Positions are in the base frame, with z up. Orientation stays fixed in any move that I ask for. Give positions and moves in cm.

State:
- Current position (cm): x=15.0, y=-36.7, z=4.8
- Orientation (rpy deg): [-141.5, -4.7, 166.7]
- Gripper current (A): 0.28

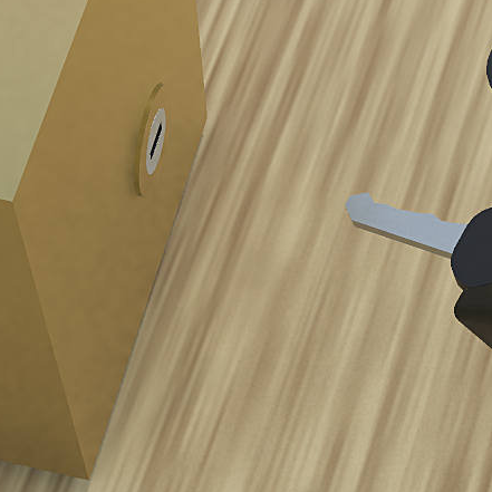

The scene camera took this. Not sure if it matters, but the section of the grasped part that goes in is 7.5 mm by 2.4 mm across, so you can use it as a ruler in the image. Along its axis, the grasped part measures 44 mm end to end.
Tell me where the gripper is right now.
x=15.0, y=-36.7, z=4.8
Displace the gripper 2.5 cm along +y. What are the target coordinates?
x=15.0, y=-34.2, z=4.8
